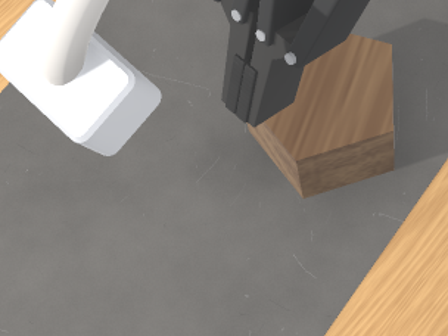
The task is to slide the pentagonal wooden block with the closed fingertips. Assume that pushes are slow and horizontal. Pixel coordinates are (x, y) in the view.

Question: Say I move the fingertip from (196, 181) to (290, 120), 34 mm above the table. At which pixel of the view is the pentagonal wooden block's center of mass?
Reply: (326, 109)

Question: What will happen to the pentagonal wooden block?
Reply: It slides along with almost no turn.
